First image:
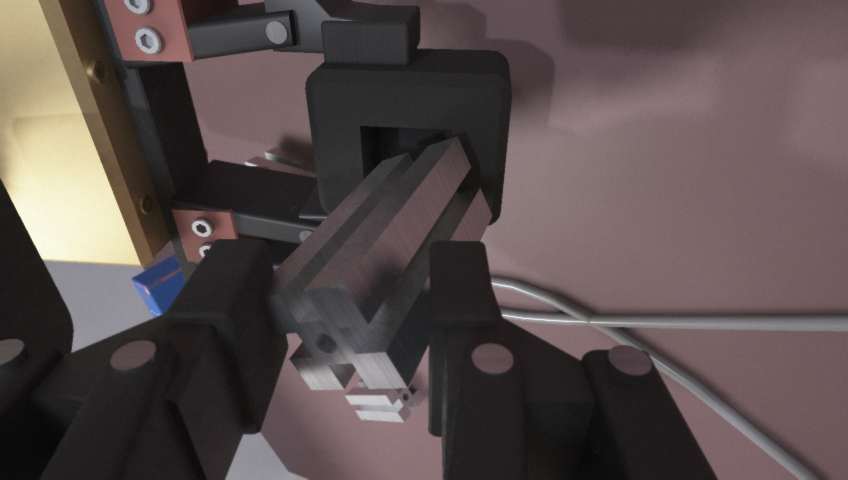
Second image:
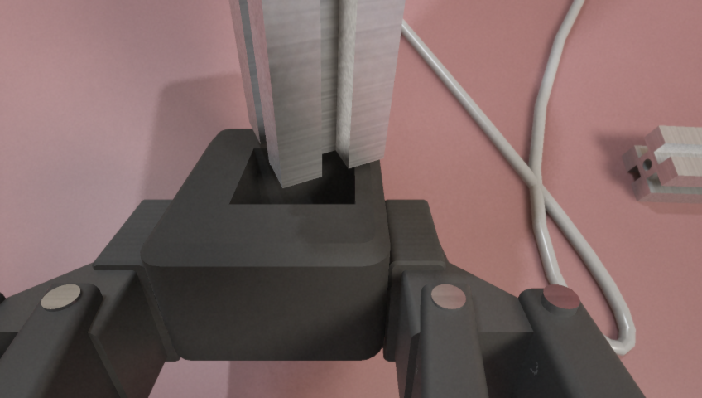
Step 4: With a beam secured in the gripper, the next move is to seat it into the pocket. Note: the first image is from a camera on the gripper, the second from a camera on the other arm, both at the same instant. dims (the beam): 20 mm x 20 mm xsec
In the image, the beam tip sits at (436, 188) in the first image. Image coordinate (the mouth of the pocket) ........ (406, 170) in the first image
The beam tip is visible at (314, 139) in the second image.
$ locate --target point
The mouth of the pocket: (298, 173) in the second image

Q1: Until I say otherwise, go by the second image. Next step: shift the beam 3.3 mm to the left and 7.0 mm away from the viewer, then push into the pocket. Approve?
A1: No. That move goes the wrong way. Tilt the beam's back end 15° away from the viewer, pivoting on its tip. Turn it 26° clockwise, as seen from its back end. Move the beam 3.3 mm to the left and 7.0 mm toward the viewer. Then push it straight in.
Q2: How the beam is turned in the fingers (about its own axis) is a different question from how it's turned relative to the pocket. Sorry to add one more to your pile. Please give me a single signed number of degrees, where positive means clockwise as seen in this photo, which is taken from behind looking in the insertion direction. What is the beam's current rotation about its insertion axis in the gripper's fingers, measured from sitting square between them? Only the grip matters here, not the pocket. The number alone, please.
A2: -27
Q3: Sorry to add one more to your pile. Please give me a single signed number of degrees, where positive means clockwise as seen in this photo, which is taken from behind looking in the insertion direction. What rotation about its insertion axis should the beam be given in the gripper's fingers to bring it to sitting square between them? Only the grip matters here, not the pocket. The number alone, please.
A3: 27
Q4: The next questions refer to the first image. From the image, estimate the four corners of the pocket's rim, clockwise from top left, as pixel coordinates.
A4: (359, 125), (452, 129), (449, 211), (365, 206)
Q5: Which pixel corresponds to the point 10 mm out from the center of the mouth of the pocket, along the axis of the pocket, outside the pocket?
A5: (400, 190)
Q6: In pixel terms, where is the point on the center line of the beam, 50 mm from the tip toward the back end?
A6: (325, 343)
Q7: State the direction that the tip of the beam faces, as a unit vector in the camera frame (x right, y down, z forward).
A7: [0.36, -0.55, 0.75]
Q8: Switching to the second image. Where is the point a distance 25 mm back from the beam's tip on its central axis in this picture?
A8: (310, 10)
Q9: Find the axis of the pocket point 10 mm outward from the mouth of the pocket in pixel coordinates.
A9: (294, 122)
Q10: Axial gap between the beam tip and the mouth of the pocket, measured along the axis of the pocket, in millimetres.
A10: 3.3 mm
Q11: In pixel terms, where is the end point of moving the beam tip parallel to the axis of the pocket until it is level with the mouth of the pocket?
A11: (315, 154)
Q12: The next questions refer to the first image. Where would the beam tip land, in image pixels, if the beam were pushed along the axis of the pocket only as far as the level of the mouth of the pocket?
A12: (438, 181)
